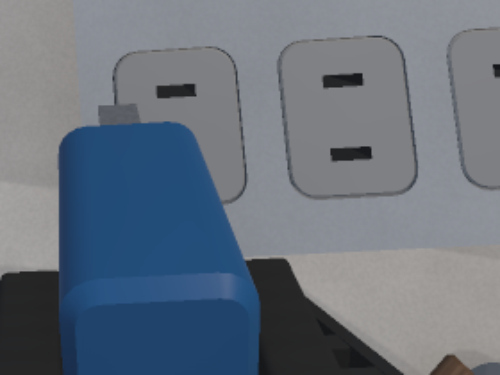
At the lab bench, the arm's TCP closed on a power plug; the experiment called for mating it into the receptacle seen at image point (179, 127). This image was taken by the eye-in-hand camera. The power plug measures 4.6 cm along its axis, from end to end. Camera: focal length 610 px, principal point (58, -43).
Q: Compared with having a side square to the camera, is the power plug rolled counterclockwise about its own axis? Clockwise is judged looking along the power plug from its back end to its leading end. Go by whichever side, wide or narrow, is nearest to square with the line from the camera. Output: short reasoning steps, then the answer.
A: Across its leading end, its midline runs from (99, 142) to (137, 140)
Square to the camera, that would run from (99, 144) to (136, 138)
So it's rolled about 7° clockwise
Answer: no

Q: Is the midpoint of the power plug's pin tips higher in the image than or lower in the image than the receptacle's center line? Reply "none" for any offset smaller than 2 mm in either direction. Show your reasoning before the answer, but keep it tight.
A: Leading end at (118, 141), receptacle at (179, 127)
Gap along the axis ≈ 6.7 mm
Pushed straight in, it lands at (116, 133)
Its miss has a component of 7.2 px down in the image
Scale that way ≈ 5.7 px/mm
Offset = 7.2 / 5.7 = 1.3 mm
Answer: none

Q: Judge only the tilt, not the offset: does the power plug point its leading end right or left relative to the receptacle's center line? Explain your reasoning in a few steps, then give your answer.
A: Leading end at (118, 141)
30 mm back along its center line: (142, 278)
If it were straight, that would be at (128, 193)
The difference has a component of 13.7 px right
At about 8.33 px/mm, that's 13.7 / 8.33 = 1.6 mm
Its back end leans asin(1.6 / 30) = 3° that way, so its leading end points left
Answer: left

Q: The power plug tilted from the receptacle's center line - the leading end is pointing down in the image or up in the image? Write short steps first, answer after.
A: Leading end at (118, 141)
30 mm back along its center line: (142, 278)
If it were straight, that would be at (128, 193)
The difference has a component of 91.0 px down in the image
At about 8.6 px/mm, that's 91.0 / 8.6 = 10.6 mm
Its back end leans asin(10.6 / 30) = 21° that way, so its leading end points up in the image
Answer: up

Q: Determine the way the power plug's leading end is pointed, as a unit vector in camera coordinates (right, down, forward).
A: [0.00, -0.26, 0.96]

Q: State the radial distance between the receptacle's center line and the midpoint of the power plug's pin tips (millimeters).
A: 11.2
